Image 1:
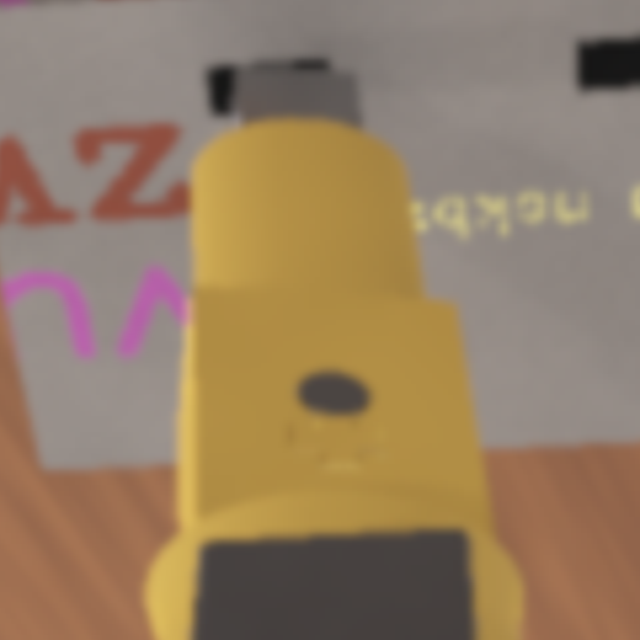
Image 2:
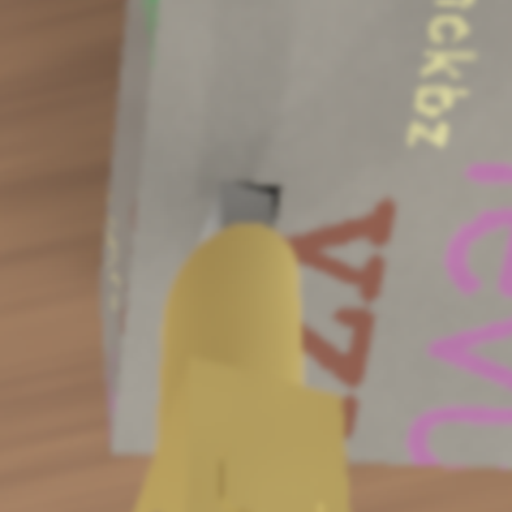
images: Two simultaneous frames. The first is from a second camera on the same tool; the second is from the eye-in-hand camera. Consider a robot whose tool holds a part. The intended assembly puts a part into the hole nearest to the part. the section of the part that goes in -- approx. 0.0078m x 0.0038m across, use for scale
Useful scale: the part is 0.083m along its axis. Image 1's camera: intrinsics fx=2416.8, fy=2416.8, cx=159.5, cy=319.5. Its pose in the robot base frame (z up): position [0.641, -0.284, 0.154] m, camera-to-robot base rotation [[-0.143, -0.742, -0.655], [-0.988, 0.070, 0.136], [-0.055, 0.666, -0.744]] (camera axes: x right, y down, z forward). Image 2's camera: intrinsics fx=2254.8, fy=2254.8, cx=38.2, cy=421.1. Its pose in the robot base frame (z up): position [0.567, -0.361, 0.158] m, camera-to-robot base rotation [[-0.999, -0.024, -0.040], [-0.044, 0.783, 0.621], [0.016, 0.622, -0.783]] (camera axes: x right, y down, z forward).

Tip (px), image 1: (293, 91)
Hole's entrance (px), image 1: (269, 87)
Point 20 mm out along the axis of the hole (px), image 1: (262, 283)
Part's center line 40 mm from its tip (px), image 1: (325, 483)
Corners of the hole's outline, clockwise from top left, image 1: (203, 66), (328, 57), (333, 109), (210, 117)
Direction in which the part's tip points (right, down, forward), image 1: [0.00, -0.59, 0.81]
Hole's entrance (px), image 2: (244, 232)
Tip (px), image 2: (230, 231)
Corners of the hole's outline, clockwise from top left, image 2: (222, 182), (281, 185), (267, 281), (209, 278)
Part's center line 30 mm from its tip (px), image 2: (229, 479)
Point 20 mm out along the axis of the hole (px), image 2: (271, 403)
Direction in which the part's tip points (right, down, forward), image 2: [0.07, -0.56, 0.82]
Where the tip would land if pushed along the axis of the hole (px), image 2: (227, 211)
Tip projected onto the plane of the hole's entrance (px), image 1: (293, 68)
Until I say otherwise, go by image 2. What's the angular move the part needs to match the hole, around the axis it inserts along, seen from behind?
11 degrees counterclockwise
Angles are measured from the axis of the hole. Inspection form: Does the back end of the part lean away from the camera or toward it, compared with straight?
The back end leans 5° toward the camera.
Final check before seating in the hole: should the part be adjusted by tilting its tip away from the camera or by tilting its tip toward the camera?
It should be adjusted by tilting its tip 5° toward the camera.
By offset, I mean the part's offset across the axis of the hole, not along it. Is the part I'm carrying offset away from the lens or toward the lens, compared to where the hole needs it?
It's offset toward the lens.
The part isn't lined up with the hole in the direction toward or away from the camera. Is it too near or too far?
Too near
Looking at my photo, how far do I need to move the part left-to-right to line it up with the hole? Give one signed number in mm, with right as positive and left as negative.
+1.0 mm
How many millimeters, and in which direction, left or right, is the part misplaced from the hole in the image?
1.0 mm, left
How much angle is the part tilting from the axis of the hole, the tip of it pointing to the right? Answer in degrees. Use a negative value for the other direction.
+4
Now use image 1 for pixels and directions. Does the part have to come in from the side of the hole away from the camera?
No
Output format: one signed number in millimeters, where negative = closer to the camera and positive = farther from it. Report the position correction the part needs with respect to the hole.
1.7
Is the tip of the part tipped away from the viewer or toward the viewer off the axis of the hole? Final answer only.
Away
